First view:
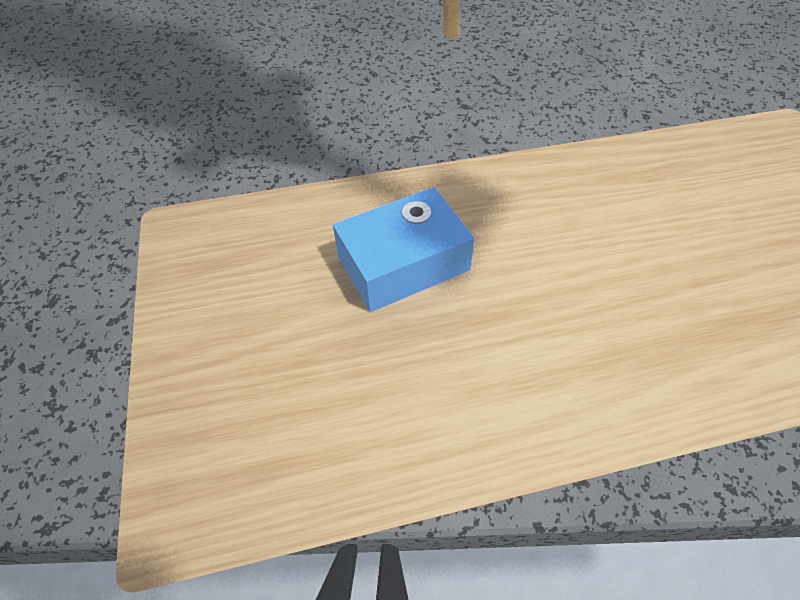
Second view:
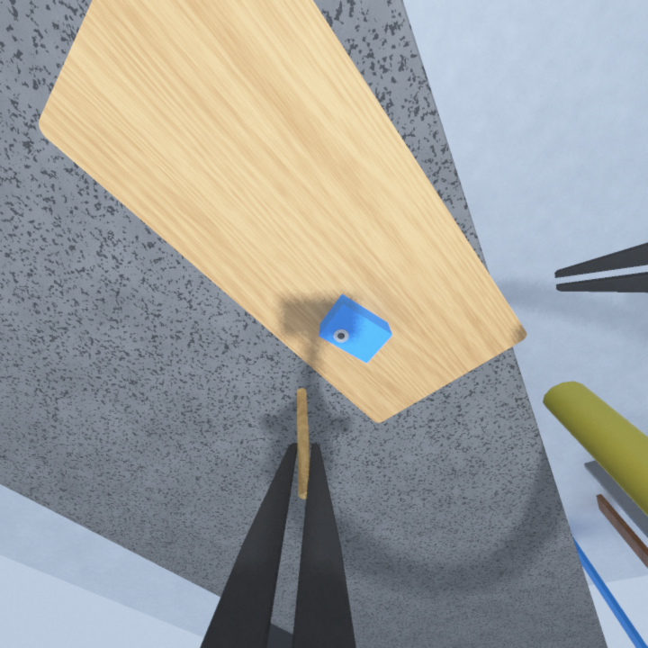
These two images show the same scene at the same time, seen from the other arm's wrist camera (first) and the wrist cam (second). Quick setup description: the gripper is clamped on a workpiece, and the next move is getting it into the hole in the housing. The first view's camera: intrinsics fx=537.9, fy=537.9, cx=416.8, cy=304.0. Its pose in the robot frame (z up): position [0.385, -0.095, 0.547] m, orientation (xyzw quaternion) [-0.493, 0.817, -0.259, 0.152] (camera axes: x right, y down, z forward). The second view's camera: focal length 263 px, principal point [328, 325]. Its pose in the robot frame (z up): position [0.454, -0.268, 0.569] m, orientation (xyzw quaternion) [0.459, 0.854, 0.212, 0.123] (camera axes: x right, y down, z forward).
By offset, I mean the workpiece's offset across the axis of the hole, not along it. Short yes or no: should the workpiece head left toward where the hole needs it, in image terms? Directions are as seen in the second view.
No
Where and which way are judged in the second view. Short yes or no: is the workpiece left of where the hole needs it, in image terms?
Yes
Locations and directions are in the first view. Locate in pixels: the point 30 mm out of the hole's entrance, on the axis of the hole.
[417, 165]
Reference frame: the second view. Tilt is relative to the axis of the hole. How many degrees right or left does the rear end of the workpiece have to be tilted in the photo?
7° left.
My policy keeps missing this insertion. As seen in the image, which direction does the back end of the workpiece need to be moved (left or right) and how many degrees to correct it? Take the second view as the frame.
Left, 7 degrees
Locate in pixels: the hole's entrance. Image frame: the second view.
[341, 336]
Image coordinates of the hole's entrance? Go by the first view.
[416, 211]
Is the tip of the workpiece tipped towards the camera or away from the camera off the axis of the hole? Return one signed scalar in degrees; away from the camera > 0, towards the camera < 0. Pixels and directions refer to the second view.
-1
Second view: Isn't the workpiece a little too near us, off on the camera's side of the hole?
No
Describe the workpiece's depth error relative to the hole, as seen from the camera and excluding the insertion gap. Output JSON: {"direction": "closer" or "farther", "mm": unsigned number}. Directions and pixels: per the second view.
{"direction": "farther", "mm": 1.9}
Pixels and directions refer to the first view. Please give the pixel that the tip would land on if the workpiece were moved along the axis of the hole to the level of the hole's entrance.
[443, 175]
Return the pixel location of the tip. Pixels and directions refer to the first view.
[451, 35]
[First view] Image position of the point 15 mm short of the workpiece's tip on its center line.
[451, 1]
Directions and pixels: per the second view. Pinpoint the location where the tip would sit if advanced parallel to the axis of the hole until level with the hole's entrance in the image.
[309, 336]
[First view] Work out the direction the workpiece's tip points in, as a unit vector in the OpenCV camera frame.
[0.07, 0.48, 0.87]
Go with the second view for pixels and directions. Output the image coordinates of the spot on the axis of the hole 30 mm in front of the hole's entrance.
[342, 353]
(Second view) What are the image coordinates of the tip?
[301, 390]
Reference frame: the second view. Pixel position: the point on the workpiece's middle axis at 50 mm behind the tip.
[303, 454]
